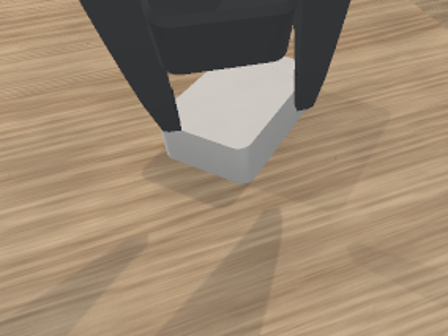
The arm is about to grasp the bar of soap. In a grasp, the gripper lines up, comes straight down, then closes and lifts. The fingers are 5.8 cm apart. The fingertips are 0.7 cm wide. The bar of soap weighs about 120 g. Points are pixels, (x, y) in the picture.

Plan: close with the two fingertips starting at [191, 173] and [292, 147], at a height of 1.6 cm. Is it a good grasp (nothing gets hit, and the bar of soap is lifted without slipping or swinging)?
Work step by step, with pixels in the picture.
Way in: clear.
The fingers overlap it by 1.1 cm from their tips.
They only catch its edge, so the first finger pushes it aside.
Answer: No.
